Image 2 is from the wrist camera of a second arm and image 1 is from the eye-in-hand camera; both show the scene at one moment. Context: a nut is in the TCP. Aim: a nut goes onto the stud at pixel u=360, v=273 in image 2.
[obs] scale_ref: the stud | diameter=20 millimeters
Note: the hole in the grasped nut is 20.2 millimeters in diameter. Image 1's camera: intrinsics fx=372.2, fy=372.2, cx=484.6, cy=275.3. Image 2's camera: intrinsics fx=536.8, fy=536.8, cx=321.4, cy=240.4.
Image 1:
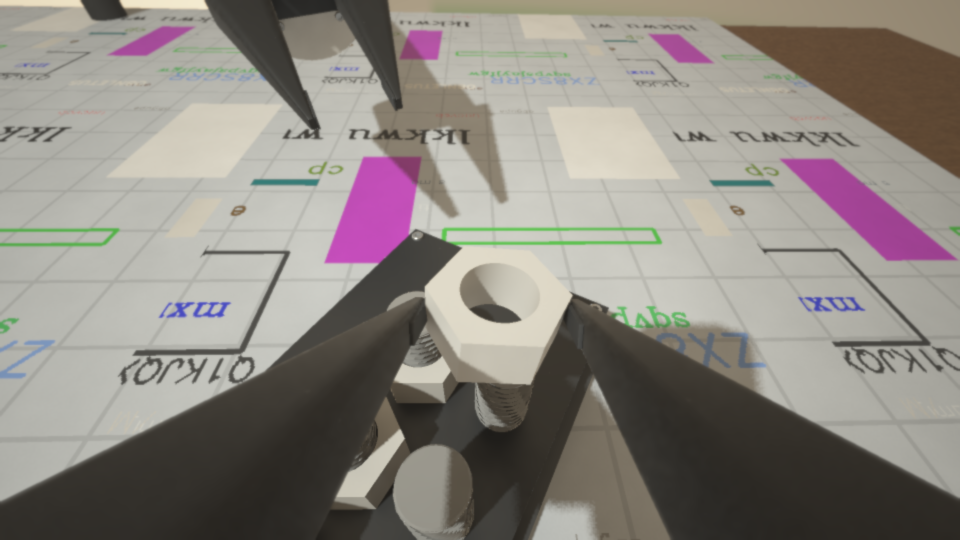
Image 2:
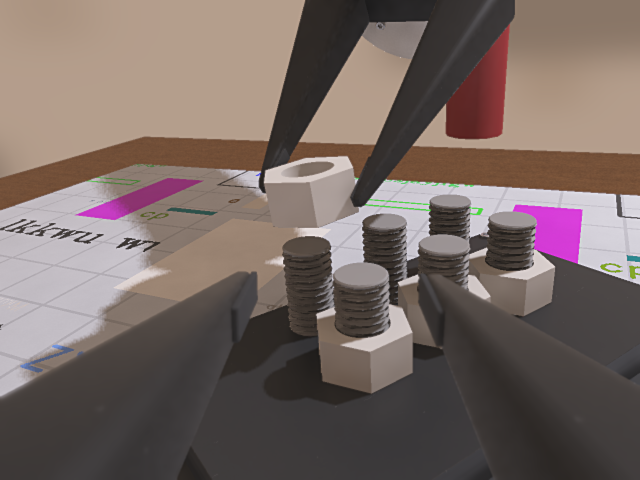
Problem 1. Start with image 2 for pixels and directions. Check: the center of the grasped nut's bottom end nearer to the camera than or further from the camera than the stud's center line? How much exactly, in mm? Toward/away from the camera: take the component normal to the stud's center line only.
26.7 mm further
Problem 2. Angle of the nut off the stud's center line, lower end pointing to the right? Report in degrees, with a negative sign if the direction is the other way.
5.5
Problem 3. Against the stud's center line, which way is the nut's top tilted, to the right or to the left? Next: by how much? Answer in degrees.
5.5° left
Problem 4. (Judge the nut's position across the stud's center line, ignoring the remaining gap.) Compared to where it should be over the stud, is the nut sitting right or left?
left
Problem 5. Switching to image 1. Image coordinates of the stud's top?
[414, 312]
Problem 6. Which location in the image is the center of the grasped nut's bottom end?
[491, 331]
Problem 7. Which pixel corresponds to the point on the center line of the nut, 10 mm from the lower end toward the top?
[496, 308]
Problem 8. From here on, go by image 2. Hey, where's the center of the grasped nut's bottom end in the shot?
[314, 212]
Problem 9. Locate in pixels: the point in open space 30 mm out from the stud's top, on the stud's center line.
[357, 189]
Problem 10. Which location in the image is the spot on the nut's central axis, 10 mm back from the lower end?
[310, 187]
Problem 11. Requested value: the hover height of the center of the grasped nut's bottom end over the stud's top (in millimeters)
14.2
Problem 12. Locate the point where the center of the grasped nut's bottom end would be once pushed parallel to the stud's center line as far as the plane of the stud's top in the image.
[317, 246]
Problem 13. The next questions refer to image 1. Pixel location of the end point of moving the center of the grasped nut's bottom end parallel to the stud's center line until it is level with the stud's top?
[490, 357]
